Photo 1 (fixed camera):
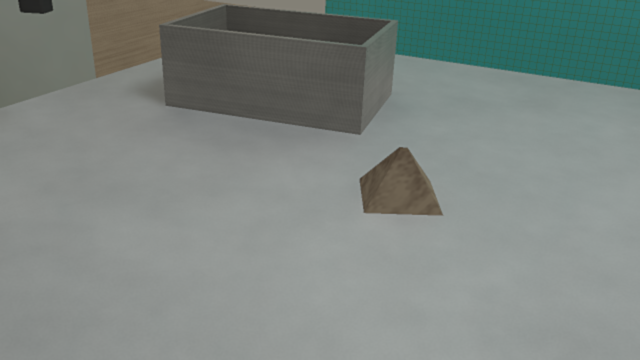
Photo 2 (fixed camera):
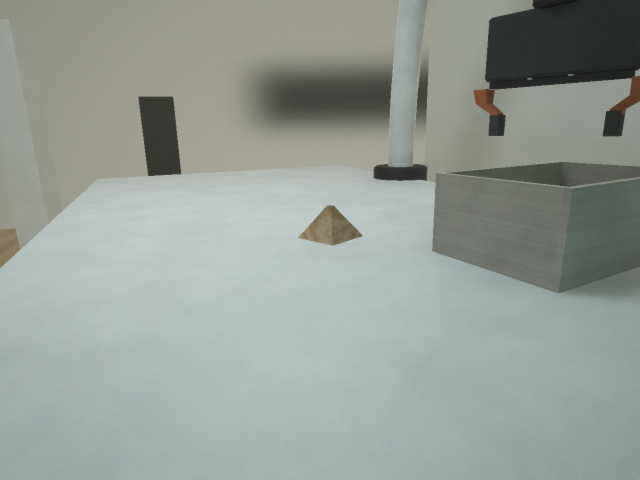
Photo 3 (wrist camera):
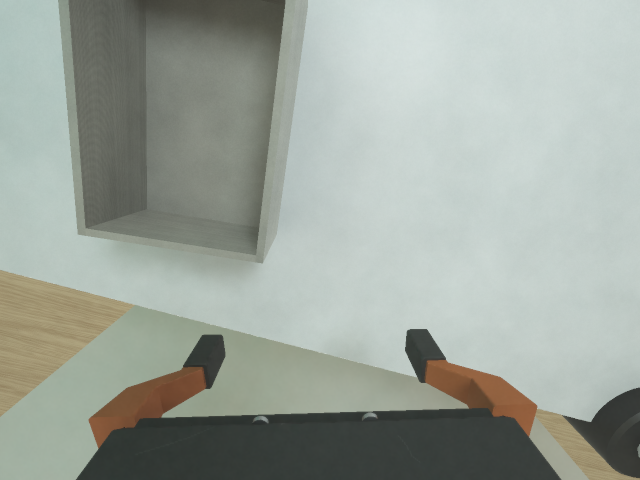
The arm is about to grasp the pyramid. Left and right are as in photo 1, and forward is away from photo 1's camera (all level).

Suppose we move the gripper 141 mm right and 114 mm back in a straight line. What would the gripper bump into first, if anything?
Nothing
